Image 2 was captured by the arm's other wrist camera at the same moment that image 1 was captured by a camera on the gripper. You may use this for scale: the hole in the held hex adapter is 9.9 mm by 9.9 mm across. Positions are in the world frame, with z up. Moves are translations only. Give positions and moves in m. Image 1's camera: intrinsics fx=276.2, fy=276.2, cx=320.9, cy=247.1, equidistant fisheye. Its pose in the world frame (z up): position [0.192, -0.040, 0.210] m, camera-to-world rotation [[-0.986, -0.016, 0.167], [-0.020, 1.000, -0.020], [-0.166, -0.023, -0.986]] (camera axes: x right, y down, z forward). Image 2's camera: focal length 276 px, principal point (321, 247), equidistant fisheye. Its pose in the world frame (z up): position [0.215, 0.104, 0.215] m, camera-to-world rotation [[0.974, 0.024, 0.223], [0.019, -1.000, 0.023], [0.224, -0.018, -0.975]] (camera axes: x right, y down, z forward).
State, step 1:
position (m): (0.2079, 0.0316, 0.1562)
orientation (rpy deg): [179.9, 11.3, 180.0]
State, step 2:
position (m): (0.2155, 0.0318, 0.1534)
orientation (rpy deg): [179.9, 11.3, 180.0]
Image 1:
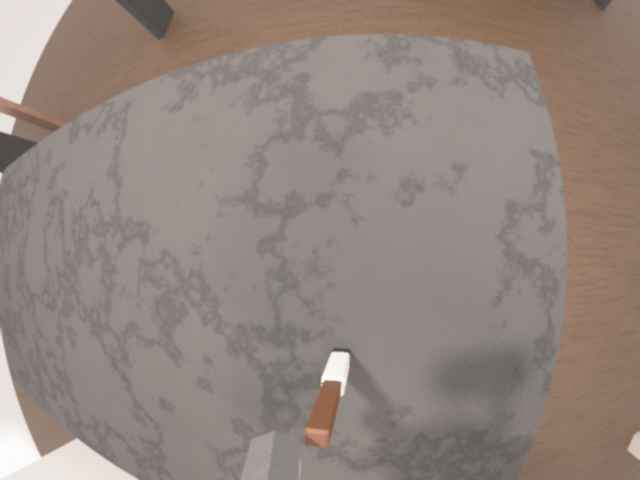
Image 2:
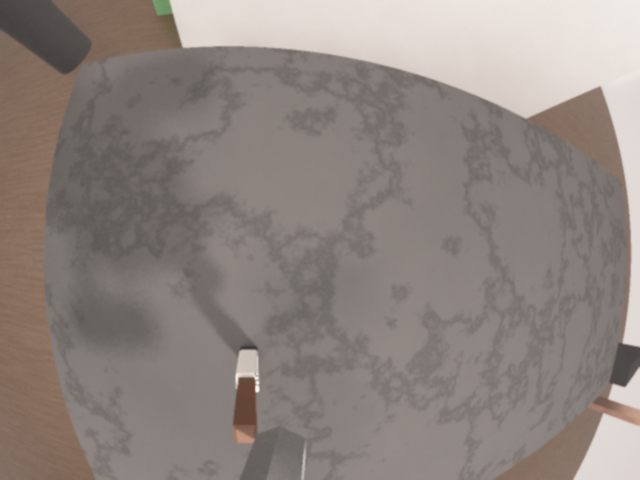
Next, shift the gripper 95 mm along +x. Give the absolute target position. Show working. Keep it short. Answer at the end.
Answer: Now at (0.2155, 0.0318, 0.1534)
Move by (0.0950, 0.0000, 0.0000)
x: 0.2155 + 0.0950 = 0.3105
y: 0.0318 + 0.0000 = 0.0318
z: 0.1534 + 0.0000 = 0.1534
=> (0.3105, 0.0318, 0.1534)
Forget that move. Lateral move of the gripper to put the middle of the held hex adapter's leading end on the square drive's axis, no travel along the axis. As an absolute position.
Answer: (0.2021, 0.0307, 0.1534)
